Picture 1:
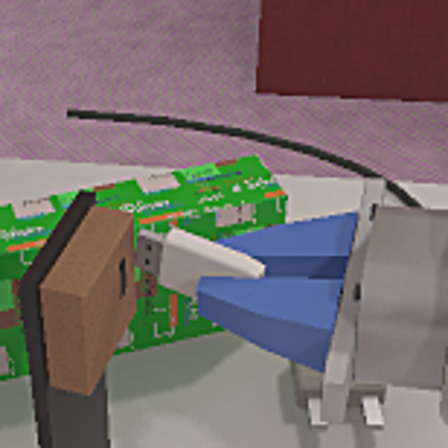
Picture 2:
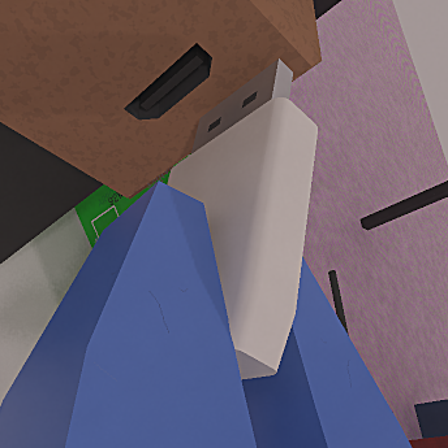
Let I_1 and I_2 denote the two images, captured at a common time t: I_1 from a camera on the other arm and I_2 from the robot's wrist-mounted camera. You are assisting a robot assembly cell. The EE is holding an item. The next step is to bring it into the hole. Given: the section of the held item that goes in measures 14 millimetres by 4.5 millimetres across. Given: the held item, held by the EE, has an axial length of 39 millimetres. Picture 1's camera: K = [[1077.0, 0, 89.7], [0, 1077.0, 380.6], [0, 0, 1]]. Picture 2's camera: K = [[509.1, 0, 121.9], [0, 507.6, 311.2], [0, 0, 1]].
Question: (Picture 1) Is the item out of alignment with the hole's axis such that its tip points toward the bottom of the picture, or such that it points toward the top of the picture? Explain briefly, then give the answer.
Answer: Tip at (139, 245)
20 mm back along its center line: (198, 268)
If it were straight, that would be at (201, 257)
The difference has a component of 11.8 px toward the bottom of the picture
At about 3.33 px/mm, that's 11.8 / 3.33 = 3.5 mm
Its tail end leans asin(3.5 / 20) = 10° that way, so its tip points toward the top of the picture
Answer: up
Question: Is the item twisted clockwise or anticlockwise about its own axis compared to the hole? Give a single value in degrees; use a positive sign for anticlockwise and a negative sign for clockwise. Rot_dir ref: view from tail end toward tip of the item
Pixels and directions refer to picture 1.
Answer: 4
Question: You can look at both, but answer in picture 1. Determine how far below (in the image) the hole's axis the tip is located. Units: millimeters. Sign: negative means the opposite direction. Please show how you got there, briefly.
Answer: Tip at (139, 245), hole at (123, 277)
Gap along the axis ≈ 2.9 mm
Pushed straight in, it lands at (130, 243)
Its miss has a component of 34.2 px toward the top of the picture
Scale that way ≈ 3.26 px/mm
Offset = 34.2 / 3.26 = 10.5 mm
Answer: -10.5
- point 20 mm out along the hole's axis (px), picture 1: (185, 289)
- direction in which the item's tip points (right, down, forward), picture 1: [-0.88, -0.39, 0.27]
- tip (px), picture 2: (248, 99)
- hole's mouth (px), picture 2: (170, 88)
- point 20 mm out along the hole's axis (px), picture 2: (165, 202)
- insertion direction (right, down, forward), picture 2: [0.07, -0.89, 0.44]
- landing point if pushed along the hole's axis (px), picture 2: (247, 84)
